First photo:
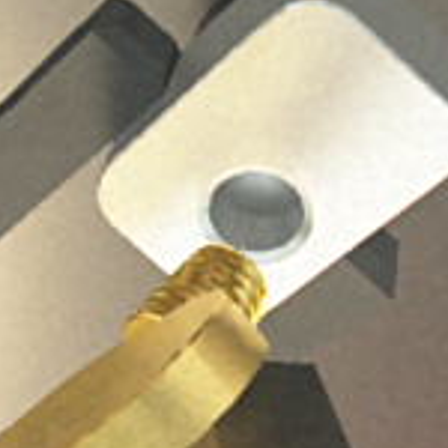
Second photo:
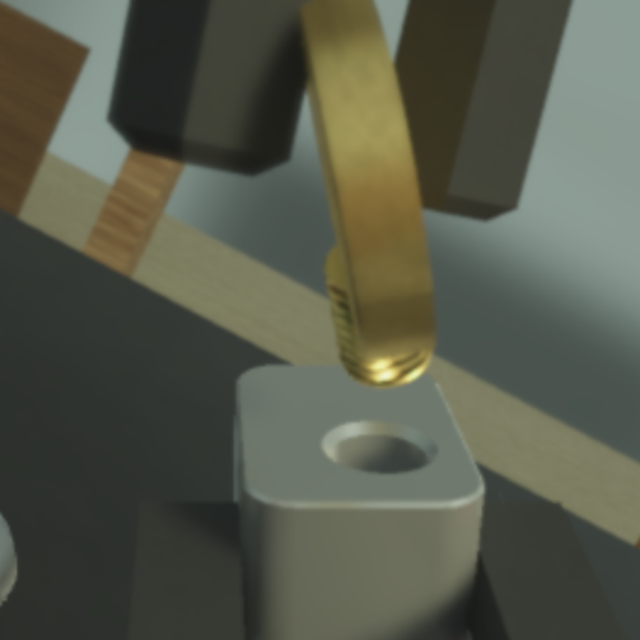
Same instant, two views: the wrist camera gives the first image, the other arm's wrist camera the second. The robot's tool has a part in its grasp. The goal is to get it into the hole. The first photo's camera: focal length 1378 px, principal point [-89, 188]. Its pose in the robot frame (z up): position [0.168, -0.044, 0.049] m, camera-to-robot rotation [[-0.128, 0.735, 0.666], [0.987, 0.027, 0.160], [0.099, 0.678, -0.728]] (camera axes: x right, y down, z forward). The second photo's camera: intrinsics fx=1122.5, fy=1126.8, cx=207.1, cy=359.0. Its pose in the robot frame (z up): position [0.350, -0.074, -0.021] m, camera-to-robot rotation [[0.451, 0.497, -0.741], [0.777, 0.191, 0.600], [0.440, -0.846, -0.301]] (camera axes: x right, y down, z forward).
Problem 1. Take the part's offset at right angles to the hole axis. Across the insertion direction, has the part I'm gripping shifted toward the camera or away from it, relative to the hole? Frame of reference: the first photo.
It has shifted away from the camera.
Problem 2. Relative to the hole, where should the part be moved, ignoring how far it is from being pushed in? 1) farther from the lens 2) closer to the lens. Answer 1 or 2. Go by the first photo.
2
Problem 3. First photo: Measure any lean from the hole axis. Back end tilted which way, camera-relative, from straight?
Away from the camera.
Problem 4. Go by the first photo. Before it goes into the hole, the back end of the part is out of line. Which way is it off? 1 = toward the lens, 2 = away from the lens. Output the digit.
2
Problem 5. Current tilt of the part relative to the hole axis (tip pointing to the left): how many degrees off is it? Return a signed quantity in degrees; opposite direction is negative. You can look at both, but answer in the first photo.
-23
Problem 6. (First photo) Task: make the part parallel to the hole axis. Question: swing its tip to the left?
Yes
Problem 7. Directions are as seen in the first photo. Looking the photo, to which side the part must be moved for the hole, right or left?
Right
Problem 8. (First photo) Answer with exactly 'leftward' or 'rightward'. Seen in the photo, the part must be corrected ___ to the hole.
rightward
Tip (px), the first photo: [230, 279]
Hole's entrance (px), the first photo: [254, 216]
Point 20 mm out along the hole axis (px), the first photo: [239, 312]
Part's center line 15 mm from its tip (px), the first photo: [154, 360]
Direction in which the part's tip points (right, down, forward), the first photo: [0.64, -0.50, 0.58]
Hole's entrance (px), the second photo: [379, 446]
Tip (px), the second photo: [386, 356]
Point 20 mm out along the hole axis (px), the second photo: [390, 278]
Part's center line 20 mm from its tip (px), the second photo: [364, 211]
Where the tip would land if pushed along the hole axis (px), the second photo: [380, 454]
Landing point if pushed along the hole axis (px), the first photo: [240, 225]
